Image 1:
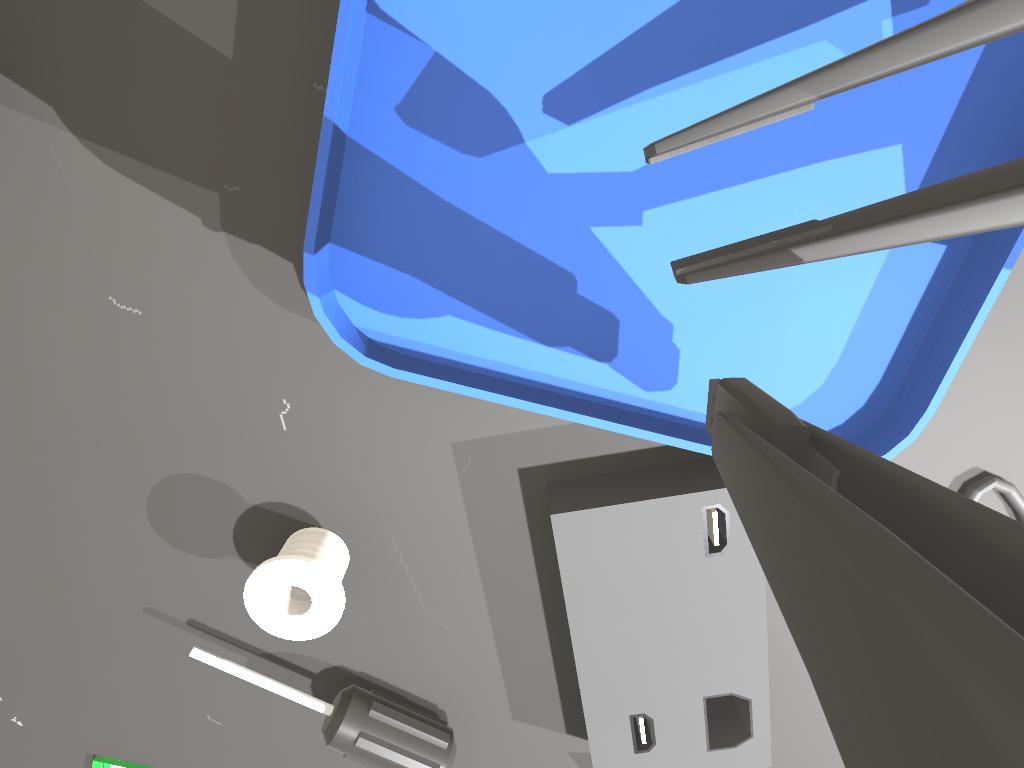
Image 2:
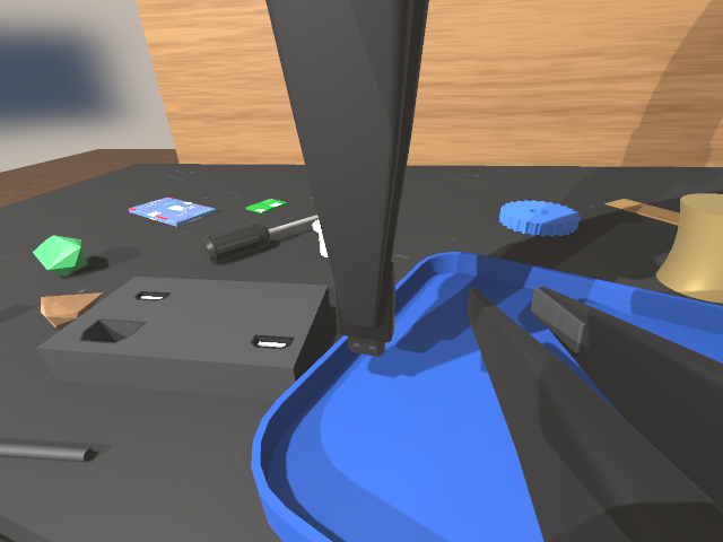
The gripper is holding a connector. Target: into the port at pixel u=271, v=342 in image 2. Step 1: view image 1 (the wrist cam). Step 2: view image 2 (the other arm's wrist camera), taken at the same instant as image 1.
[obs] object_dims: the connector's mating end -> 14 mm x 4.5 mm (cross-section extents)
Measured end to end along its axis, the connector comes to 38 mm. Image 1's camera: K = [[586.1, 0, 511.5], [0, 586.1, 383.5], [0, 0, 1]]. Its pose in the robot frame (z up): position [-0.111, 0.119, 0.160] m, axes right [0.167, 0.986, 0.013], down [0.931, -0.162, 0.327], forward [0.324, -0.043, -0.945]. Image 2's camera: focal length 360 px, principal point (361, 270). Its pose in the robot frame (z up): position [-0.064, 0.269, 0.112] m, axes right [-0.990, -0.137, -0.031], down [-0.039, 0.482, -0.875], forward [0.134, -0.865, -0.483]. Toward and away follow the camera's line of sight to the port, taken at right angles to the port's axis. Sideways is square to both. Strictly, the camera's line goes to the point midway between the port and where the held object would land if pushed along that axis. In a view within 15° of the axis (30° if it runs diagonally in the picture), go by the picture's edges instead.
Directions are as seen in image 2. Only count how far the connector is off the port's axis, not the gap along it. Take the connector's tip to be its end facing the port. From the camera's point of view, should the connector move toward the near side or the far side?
Toward the far side.

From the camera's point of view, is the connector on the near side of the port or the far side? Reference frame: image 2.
The near side.

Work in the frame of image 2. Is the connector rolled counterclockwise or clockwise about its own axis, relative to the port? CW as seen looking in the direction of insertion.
clockwise

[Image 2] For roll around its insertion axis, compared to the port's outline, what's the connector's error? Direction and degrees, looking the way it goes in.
Clockwise 8°

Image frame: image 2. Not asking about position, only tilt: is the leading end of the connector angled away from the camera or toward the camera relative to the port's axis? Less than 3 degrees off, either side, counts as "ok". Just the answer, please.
ok
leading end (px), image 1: (715, 404)
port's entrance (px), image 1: (716, 530)
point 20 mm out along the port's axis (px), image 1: (744, 575)
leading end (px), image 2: (366, 350)
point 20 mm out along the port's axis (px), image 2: (263, 300)
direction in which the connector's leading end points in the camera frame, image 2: [0.02, 0.86, 0.51]
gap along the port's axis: 0.03 cm
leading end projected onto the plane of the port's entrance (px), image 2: (366, 351)
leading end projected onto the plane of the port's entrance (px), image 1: (715, 403)
